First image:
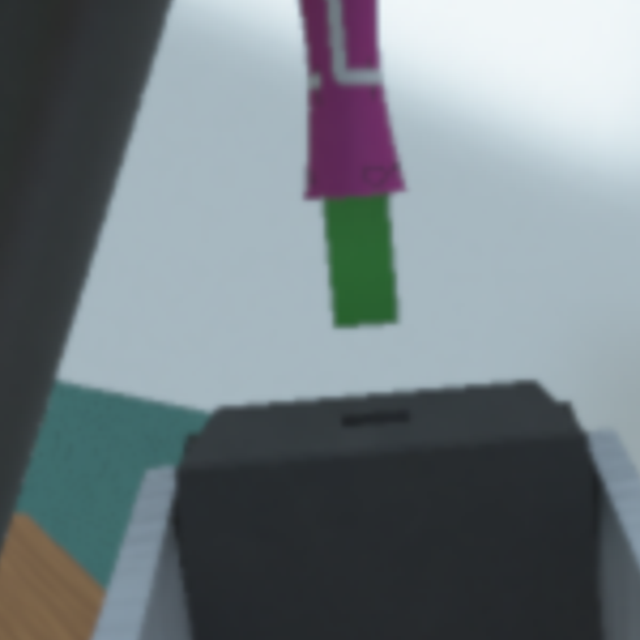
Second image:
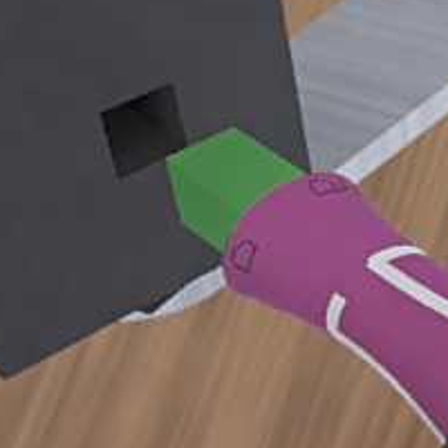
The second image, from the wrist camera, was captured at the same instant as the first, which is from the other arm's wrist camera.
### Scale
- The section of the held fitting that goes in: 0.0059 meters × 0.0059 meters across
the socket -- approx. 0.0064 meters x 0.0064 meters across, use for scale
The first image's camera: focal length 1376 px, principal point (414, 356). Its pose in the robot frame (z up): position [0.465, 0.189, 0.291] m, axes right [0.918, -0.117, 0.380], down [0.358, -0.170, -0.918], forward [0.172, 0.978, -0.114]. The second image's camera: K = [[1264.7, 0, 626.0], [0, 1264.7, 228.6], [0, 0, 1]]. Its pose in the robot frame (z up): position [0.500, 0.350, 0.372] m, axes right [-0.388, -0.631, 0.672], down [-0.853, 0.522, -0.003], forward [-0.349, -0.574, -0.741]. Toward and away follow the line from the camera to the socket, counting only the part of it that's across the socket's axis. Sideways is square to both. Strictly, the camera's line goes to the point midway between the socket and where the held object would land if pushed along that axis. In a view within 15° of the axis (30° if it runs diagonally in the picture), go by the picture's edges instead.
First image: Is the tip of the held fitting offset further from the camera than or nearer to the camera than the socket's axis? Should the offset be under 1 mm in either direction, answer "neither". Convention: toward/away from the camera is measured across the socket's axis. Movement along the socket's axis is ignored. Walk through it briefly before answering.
The first image: leading end at (366, 323), socket at (374, 418)
The second image: leading end at (205, 173), socket at (145, 131)
Let g be the gap along the axis, d the offset away from the first image's camera, and s the offset to the right in the first image
s ≈ 0.0 mm
In the first image it looks 8.6 mm out along the axis: 0.99 g + 0.16 d = 8.6
In the second image it looks 0.0 mm across the axis (down is positive): 0.83 d - 0.55 s = 0.0
Solving: g = 8.7 mm, d = 0.0 mm
Answer: neither

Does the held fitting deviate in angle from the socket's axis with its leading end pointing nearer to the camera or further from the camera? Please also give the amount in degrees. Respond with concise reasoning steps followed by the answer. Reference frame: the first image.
If it were straight, the held fitting would be seen about 85° from end-on
It's seen about 85° from end-on
Its tail end leans 85 - 85 = 0°
Answer: 0 deg
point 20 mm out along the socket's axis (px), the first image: (355, 199)
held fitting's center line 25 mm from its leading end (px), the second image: (415, 319)
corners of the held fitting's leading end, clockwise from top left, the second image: (163, 157), (232, 125), (245, 188), (179, 221)
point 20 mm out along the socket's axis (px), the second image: (292, 234)
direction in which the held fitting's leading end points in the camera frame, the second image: [-0.74, -0.41, 0.54]
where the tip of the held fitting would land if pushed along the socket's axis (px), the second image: (145, 131)
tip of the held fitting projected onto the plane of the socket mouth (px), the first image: (374, 418)

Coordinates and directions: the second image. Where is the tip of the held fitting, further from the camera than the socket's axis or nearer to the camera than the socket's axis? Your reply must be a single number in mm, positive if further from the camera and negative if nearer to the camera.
0.0

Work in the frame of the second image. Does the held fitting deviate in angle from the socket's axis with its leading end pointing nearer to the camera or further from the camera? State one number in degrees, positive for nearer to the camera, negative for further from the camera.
0
